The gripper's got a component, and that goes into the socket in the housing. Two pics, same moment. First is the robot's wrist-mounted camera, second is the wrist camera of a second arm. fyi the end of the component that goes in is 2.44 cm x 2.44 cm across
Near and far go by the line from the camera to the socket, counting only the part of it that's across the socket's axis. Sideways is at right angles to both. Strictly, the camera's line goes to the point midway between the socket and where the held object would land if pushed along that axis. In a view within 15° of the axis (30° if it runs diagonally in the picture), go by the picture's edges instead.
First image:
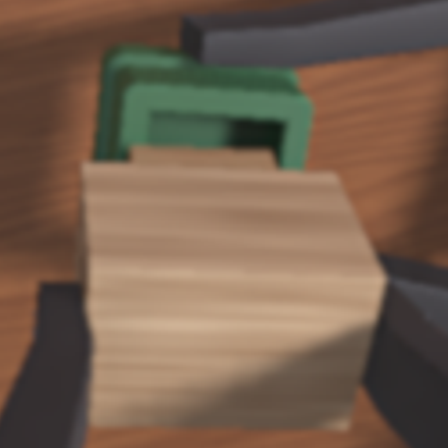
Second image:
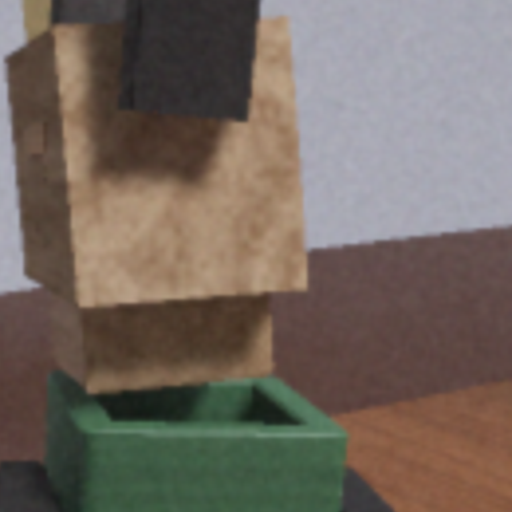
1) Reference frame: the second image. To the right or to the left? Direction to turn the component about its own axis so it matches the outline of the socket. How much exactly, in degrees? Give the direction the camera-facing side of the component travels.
Left, 2°
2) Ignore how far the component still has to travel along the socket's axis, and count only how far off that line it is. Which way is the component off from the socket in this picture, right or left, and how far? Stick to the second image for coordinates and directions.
Left, 4 mm
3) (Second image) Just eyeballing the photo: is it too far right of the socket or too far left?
It's too far left.
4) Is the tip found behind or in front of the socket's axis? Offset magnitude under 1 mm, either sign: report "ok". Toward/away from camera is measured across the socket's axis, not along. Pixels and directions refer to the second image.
Behind
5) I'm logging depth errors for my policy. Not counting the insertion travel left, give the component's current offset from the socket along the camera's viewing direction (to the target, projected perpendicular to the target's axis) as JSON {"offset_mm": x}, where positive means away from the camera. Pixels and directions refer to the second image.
{"offset_mm": 2}
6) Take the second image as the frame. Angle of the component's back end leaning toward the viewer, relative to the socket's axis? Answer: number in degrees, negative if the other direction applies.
-1
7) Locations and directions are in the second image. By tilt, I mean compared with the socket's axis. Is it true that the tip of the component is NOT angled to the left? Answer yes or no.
yes
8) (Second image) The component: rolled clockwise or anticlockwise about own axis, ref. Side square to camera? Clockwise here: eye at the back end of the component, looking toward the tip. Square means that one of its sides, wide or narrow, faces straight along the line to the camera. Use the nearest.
Anticlockwise
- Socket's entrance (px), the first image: [210, 182]
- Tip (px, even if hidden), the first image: [193, 207]
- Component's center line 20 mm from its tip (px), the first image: [207, 266]
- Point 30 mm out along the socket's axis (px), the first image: [247, 253]
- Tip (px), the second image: [157, 370]
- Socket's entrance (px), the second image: [189, 398]
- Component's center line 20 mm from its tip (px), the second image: [147, 221]
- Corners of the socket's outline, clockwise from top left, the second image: [83, 376], [252, 380], [306, 424], [113, 420]
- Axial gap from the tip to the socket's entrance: 3 mm
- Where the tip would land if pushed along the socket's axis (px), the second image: [156, 392]
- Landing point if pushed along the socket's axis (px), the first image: [190, 200]
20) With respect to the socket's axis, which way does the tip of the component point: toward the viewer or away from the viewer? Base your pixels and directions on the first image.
Toward
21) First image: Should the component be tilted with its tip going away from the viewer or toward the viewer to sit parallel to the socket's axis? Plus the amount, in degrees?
Away, 4°
